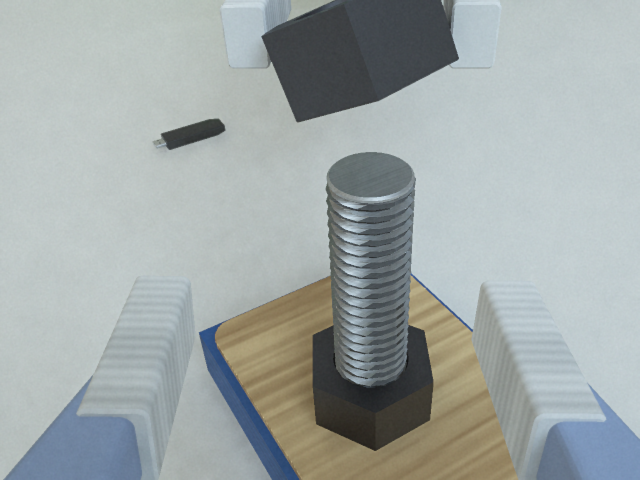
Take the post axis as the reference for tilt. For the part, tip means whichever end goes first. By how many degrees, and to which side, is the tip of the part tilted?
20° to the right
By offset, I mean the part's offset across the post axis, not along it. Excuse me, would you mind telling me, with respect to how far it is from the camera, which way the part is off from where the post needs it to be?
Too far from the camera
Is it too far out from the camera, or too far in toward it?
Too far out from the camera, 1 mm.
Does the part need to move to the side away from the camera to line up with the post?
No
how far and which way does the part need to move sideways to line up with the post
1 mm left
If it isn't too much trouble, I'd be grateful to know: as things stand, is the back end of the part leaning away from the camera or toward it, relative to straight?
Away
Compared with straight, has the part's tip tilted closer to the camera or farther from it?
Closer to the camera.
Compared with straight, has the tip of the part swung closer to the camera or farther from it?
closer
